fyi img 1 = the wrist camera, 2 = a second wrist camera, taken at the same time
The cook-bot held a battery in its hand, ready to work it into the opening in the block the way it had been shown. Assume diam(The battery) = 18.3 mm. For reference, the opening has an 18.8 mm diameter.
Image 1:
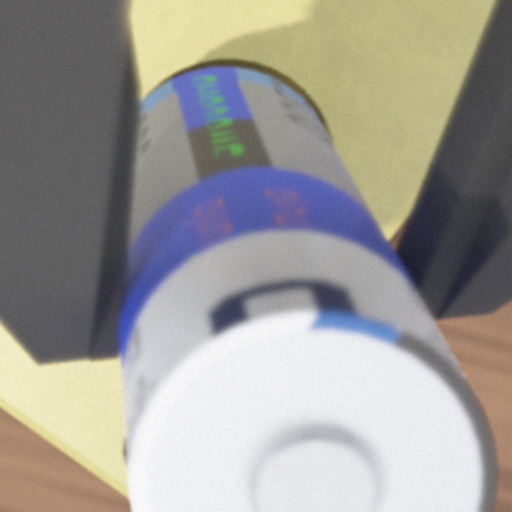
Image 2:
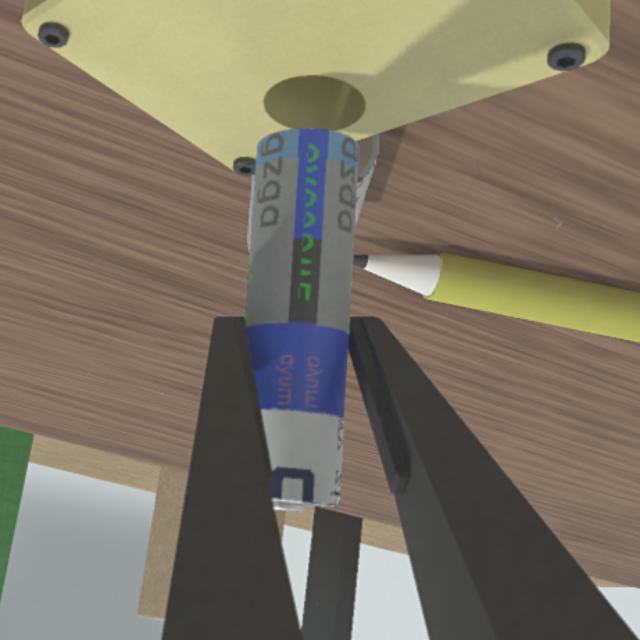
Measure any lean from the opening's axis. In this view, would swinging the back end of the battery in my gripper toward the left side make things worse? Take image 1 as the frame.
No
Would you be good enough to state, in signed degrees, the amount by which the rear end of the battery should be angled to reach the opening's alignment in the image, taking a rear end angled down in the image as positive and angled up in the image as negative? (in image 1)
-9°
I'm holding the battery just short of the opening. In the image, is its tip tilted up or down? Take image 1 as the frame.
Up
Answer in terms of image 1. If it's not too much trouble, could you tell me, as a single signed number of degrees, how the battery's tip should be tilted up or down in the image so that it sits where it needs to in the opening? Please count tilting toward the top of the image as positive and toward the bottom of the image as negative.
-9°
